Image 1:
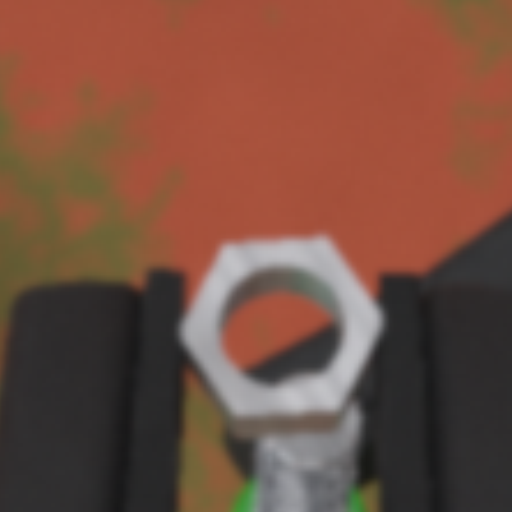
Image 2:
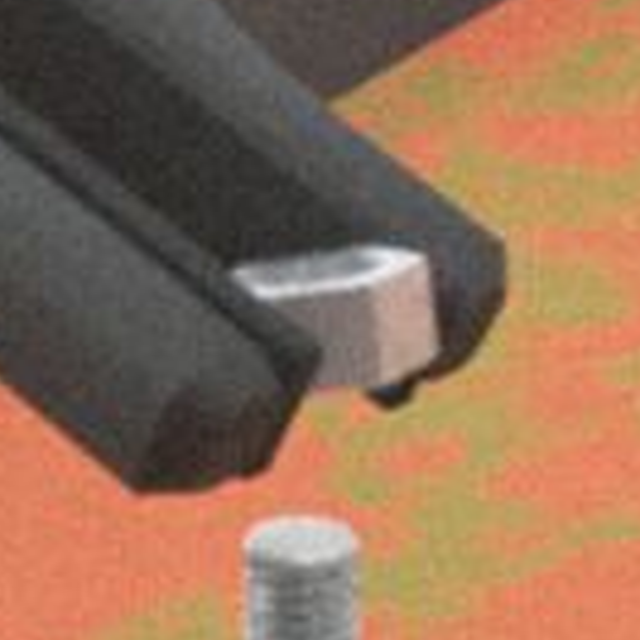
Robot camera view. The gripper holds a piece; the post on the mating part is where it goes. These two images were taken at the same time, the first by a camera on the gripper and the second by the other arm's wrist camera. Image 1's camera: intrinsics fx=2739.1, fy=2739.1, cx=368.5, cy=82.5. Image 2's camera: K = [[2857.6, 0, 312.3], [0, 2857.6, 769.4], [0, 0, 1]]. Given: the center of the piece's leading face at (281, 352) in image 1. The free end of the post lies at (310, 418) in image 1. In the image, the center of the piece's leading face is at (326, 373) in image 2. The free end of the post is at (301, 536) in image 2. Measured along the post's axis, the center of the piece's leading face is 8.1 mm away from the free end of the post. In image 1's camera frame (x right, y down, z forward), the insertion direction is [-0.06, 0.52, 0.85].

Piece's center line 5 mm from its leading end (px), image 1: (281, 326)
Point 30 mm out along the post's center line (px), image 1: (334, 161)
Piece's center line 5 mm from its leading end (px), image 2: (313, 273)
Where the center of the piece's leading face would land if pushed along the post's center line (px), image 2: (326, 525)
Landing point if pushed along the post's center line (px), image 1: (277, 413)

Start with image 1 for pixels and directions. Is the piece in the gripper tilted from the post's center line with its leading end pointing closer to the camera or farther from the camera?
Farther

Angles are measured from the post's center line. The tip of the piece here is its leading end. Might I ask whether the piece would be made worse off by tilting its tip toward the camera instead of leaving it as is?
No
